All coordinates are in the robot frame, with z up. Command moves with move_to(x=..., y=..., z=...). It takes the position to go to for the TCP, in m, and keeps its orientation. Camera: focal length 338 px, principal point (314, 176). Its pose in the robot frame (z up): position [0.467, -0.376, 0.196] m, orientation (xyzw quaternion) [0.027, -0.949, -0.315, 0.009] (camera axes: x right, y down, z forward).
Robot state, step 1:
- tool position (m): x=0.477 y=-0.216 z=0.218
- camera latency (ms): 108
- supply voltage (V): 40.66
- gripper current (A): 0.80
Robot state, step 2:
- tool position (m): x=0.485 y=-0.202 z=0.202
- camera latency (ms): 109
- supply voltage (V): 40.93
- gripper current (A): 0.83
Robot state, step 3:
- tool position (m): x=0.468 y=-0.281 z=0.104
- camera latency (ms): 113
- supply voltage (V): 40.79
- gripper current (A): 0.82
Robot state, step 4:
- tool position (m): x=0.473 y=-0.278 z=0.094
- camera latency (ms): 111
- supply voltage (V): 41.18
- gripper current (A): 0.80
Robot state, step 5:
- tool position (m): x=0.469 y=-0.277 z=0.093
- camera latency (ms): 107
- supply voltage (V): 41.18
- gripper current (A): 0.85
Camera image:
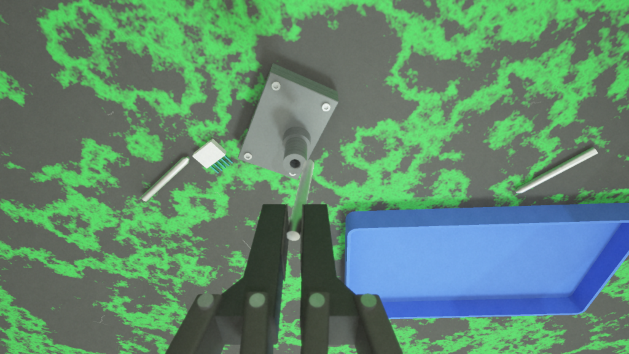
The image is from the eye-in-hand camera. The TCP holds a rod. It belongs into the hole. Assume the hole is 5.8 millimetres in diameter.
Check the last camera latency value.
107 ms
